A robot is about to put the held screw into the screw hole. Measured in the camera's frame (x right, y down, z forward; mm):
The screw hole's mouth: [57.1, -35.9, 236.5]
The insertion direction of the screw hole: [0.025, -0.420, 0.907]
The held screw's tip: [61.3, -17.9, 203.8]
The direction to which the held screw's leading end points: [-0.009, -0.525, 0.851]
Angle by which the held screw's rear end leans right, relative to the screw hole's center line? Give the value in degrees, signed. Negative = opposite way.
2
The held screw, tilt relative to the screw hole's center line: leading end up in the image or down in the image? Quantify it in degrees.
Up, 7 deg
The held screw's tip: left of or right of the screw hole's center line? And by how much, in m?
Right, 0.0051 m
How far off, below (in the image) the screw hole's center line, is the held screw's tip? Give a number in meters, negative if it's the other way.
0.0026
